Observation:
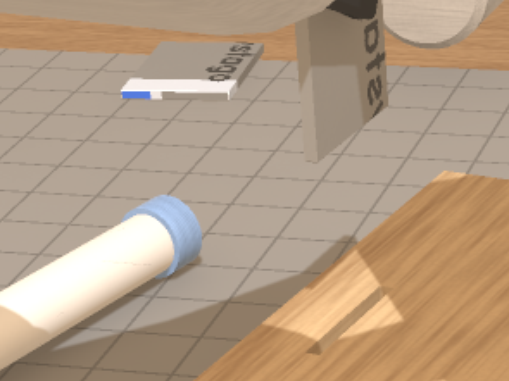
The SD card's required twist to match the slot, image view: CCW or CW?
CW
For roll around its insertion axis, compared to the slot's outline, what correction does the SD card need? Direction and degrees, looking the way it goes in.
Clockwise 2°
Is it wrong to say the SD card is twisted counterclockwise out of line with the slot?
No
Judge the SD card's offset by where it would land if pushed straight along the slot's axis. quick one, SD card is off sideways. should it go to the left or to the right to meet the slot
to the left
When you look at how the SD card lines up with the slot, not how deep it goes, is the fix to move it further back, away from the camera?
No
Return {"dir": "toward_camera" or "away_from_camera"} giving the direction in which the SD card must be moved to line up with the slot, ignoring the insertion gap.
{"dir": "toward_camera"}
